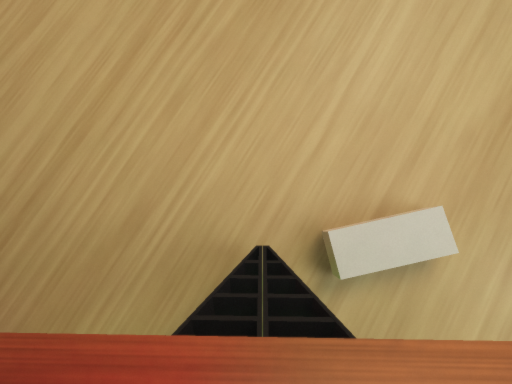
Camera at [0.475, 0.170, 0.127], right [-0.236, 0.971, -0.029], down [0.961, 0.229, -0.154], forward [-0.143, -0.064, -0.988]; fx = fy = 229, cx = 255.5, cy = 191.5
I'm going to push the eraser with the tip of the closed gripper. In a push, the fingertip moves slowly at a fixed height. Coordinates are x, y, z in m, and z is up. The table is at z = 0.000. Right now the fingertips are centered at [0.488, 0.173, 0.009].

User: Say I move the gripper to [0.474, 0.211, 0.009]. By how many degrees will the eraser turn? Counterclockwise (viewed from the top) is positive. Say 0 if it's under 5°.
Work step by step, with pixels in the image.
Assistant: The push goes from [262, 255] to [341, 246].
In the image, it goes mostly right.
The center of mass is at [385, 241].
The push's line passes through the center of mass.
Pushing right, through the center of mass, slides it with almost no turn.
Answer: 0
